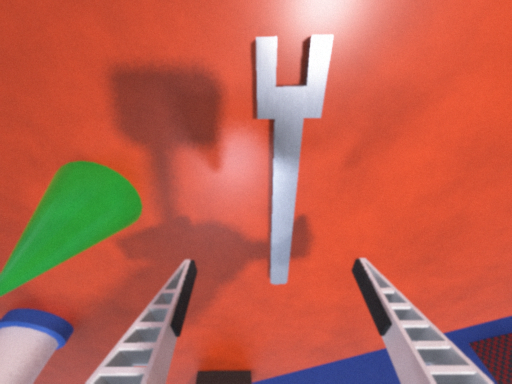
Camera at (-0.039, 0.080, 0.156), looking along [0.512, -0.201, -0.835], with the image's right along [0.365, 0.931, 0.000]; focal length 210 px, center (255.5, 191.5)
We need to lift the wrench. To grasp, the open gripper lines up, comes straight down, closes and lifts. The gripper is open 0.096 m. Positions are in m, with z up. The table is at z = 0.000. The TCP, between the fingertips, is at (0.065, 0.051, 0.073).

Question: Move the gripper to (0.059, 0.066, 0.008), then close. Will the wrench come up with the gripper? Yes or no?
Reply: Yes

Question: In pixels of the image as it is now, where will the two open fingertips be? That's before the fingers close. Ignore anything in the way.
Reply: (226, 192) and (340, 191)

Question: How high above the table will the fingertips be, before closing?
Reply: 0.008 m
